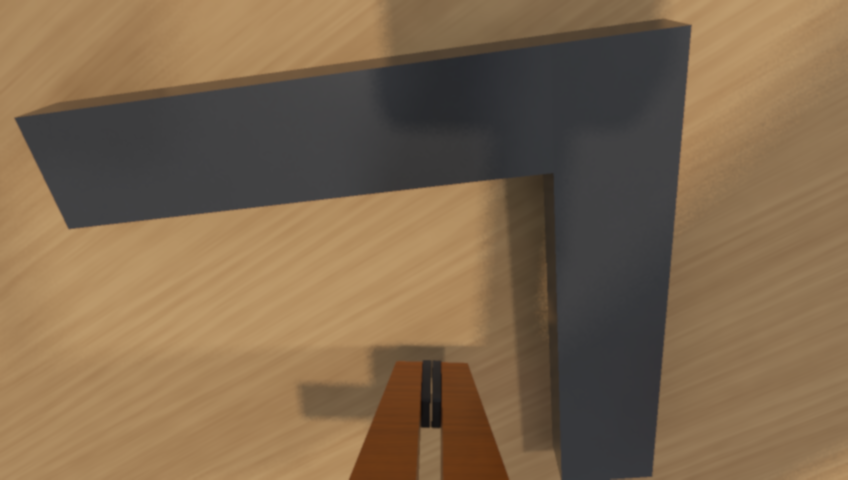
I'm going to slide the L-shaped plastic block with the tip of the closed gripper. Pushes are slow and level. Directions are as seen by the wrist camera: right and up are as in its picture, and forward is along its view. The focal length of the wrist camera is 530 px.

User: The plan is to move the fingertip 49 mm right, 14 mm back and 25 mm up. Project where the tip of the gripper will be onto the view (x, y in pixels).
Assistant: (652, 279)

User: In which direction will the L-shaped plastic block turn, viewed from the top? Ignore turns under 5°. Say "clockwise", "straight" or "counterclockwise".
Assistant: counterclockwise
